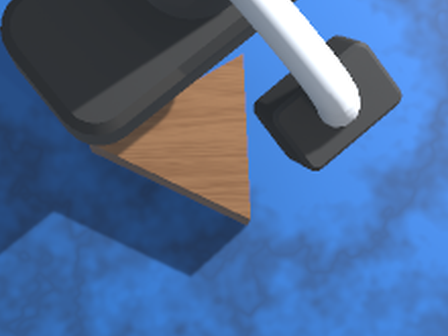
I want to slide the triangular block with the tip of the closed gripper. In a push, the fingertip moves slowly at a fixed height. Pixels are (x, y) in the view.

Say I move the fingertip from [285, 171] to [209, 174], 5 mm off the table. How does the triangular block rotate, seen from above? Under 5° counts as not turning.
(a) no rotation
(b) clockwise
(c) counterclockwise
b
